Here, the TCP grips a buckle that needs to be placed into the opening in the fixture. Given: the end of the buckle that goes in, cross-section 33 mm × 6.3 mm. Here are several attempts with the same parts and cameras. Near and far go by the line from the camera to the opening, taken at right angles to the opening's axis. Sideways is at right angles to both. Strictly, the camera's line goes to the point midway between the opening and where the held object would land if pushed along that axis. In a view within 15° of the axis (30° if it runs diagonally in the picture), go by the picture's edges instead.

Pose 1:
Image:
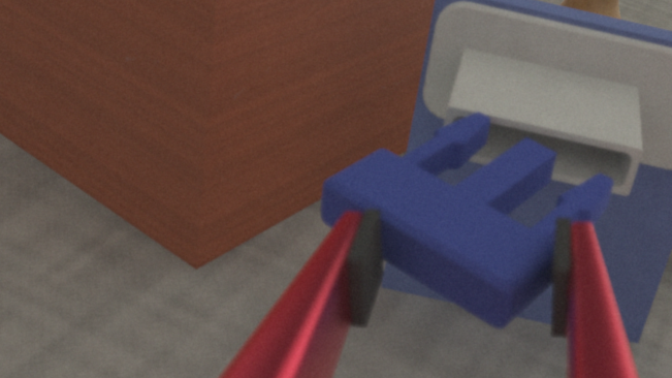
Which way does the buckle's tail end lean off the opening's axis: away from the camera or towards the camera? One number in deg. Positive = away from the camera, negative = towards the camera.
-1
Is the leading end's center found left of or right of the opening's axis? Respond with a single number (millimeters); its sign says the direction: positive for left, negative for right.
-0.2
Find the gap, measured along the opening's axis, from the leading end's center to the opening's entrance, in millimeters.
7.5 mm

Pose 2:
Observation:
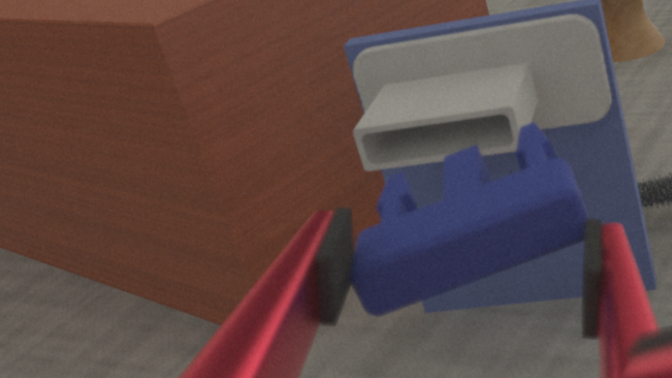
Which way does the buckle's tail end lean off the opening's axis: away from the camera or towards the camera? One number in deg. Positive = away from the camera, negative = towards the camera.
-11
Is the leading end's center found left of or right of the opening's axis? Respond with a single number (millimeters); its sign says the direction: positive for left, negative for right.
-7.6
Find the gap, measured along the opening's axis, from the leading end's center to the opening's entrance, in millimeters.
31.9 mm

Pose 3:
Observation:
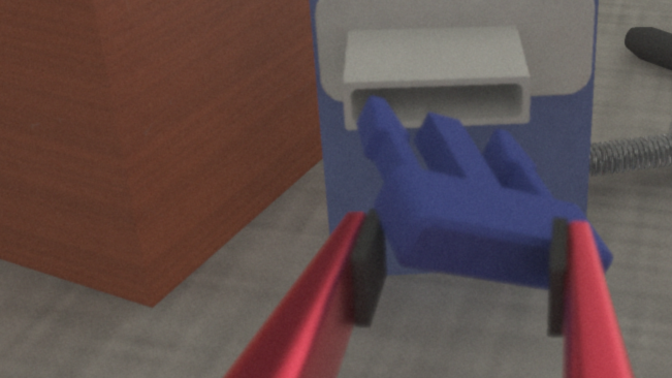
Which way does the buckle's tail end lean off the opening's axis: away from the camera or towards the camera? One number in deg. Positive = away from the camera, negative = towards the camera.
+6
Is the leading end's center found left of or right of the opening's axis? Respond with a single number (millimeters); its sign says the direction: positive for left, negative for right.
+0.7
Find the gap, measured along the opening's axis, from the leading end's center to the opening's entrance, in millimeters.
20.7 mm

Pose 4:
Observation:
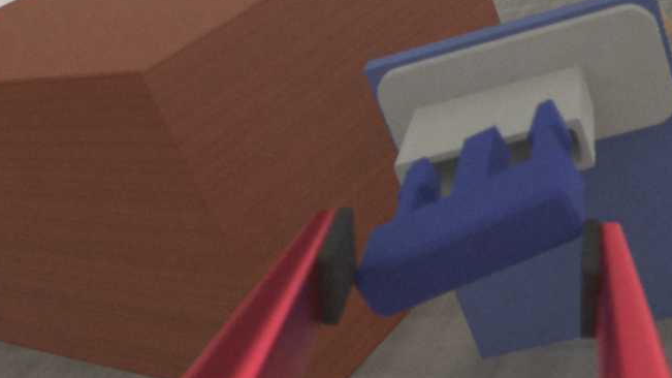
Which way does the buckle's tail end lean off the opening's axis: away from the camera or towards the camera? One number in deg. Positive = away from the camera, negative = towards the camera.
0
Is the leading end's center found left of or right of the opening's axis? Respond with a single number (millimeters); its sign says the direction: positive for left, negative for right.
+1.7
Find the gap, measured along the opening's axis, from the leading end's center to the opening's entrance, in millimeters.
3.7 mm

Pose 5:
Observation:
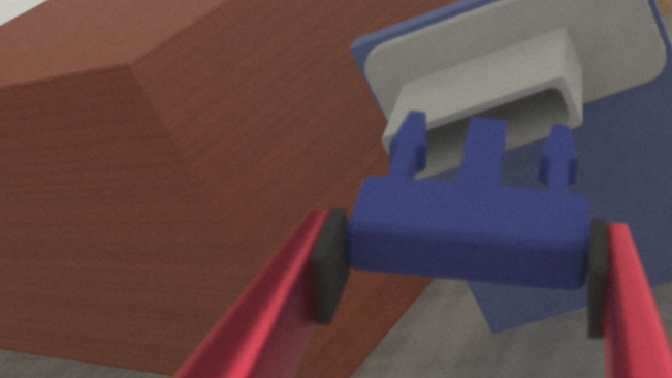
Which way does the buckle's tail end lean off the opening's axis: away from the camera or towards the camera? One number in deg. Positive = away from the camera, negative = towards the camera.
+4
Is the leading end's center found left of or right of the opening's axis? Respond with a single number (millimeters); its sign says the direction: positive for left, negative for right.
-1.4
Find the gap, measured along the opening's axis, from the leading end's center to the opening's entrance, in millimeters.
4.6 mm
